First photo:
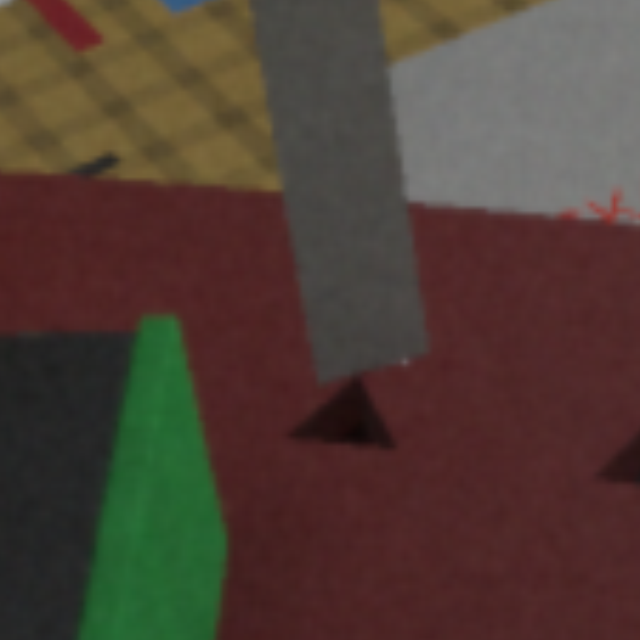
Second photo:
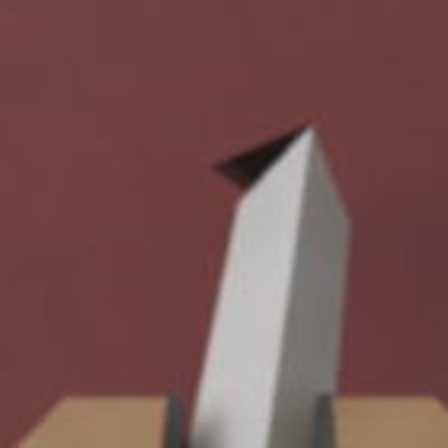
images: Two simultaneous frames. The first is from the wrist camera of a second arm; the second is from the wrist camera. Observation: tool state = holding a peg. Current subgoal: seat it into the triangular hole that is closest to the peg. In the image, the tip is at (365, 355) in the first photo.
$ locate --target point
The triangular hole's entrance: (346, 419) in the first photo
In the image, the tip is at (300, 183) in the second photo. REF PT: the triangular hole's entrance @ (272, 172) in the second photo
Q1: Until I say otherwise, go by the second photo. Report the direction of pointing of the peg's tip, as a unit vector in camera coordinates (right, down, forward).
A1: [0.08, -0.38, 0.92]
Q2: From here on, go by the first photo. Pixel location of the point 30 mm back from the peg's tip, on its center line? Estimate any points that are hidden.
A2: (311, 24)
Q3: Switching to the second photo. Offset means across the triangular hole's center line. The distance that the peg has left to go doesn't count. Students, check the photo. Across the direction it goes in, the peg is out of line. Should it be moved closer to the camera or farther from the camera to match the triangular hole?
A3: Farther
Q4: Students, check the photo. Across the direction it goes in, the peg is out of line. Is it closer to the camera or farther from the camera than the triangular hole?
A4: Closer
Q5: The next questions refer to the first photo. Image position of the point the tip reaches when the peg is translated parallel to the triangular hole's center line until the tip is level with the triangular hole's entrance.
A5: (369, 432)
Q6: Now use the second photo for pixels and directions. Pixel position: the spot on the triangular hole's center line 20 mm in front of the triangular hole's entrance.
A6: (295, 252)
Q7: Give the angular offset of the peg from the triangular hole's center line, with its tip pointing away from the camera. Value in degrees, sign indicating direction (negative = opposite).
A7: -3
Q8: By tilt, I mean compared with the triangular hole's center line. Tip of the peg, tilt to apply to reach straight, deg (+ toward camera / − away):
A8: -3°
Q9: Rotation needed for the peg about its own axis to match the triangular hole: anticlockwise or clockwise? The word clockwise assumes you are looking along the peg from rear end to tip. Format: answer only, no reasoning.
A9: Clockwise
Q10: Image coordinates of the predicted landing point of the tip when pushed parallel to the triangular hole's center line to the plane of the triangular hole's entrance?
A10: (289, 149)
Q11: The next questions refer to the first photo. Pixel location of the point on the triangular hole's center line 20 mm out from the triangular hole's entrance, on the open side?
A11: (334, 243)
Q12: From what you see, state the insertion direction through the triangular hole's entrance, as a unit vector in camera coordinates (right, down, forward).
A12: [-0.04, 0.64, 0.77]
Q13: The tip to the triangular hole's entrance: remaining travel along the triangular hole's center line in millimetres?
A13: 9.2 mm
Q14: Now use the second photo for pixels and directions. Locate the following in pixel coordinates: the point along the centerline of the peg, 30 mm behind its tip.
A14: (273, 364)
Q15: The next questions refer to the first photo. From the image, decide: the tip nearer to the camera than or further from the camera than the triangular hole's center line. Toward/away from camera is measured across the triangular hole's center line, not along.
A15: Nearer
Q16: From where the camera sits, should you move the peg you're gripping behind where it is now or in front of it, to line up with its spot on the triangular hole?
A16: Behind
